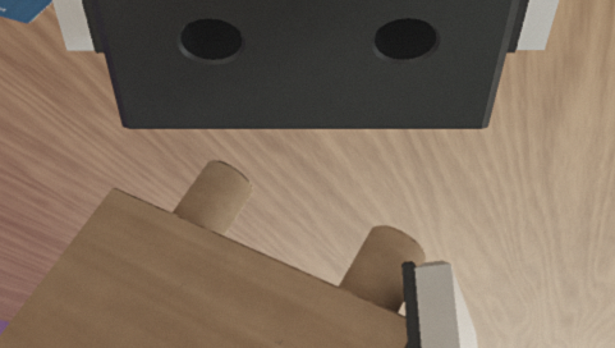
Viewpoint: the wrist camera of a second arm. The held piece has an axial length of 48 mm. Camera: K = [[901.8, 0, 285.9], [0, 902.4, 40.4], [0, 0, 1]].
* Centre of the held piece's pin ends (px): [311, 206]
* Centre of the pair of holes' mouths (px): [308, 42]
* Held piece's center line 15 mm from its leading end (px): [254, 296]
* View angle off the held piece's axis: 70 deg
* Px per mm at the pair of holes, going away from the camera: 4.5
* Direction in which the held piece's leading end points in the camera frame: [0.51, -0.72, 0.47]
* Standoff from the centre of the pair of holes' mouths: 21.0 mm
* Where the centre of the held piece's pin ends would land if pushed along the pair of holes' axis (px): [310, 90]
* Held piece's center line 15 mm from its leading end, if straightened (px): [311, 305]
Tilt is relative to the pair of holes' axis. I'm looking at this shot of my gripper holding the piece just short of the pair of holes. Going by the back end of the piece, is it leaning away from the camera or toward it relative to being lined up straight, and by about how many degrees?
Away from the camera, 8°
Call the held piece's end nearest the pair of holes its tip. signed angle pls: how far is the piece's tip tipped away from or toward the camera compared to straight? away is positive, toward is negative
-8°
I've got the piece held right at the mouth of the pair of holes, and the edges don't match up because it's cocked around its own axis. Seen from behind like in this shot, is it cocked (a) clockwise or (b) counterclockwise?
b
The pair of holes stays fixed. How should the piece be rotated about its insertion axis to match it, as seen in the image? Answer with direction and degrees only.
clockwise 16 degrees
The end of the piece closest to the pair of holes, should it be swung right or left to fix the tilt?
It should be swung left.
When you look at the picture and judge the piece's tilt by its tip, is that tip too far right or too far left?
The tip is too far right.
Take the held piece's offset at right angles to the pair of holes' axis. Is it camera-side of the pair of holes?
No.
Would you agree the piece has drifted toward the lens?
No
